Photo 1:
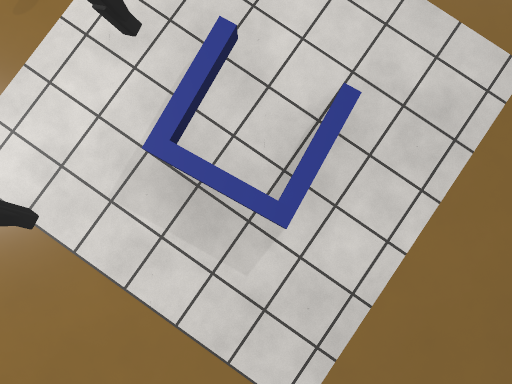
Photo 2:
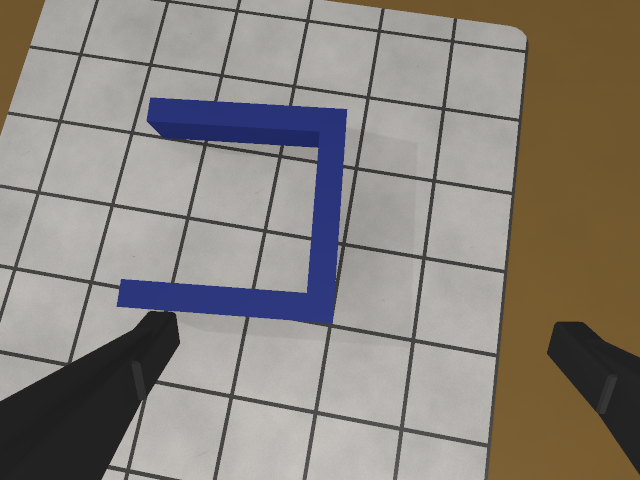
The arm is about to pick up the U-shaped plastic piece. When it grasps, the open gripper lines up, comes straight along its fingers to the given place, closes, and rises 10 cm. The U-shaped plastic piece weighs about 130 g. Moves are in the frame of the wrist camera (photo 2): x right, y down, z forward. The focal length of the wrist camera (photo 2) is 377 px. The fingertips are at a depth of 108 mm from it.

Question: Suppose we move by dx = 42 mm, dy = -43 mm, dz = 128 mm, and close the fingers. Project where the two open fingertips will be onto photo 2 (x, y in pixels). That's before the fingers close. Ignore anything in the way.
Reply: (322, 212) and (492, 215)

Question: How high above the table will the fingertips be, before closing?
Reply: 16 mm

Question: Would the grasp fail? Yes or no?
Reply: Yes
